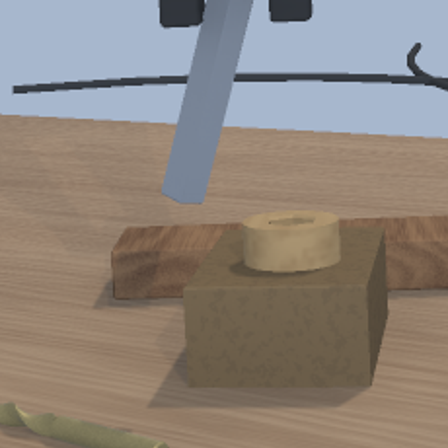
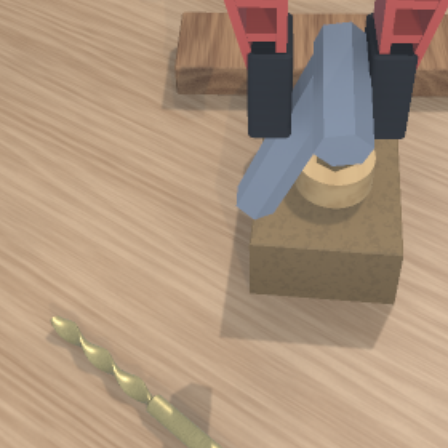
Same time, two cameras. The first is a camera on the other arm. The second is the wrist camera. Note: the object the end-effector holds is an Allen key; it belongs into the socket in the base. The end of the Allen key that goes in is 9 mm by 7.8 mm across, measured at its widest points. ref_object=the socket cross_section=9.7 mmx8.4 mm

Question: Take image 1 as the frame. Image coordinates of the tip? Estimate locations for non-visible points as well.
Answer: [182, 195]

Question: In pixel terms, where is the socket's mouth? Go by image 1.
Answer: [290, 220]

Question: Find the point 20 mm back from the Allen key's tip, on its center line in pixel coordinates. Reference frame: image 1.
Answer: [207, 94]

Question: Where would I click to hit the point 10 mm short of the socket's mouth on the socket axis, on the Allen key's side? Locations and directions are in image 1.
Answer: [287, 168]

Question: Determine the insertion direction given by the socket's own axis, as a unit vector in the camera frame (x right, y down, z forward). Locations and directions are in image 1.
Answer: [0.06, 0.99, 0.13]

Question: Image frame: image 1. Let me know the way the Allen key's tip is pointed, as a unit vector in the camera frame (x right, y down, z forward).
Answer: [-0.22, 0.92, 0.34]

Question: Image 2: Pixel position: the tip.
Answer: [254, 201]

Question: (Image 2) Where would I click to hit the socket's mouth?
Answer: [335, 154]

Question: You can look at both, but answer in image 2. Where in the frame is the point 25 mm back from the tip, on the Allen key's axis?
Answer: [294, 136]

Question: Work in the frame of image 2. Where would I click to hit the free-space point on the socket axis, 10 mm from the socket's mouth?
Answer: [338, 123]

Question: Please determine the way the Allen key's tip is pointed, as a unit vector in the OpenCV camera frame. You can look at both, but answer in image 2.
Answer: [-0.30, 0.57, 0.76]

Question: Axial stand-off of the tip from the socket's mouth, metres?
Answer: 0.0098 m

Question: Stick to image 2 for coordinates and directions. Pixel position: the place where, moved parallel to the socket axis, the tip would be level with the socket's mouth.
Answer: [255, 231]

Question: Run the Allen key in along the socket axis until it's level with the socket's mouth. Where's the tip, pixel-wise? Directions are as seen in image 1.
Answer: [186, 248]

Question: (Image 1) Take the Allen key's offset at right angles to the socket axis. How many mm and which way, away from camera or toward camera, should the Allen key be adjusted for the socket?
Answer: 20.8 mm away from the camera.

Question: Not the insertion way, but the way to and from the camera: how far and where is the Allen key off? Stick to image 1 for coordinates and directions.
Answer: 20.8 mm too close to the camera

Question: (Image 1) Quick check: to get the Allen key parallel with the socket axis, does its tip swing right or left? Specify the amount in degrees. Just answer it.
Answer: 16° right

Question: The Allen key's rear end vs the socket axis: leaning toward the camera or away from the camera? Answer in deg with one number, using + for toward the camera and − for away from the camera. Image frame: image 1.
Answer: 13

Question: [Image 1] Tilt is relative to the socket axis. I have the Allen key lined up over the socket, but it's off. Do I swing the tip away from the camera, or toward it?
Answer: Toward the camera.
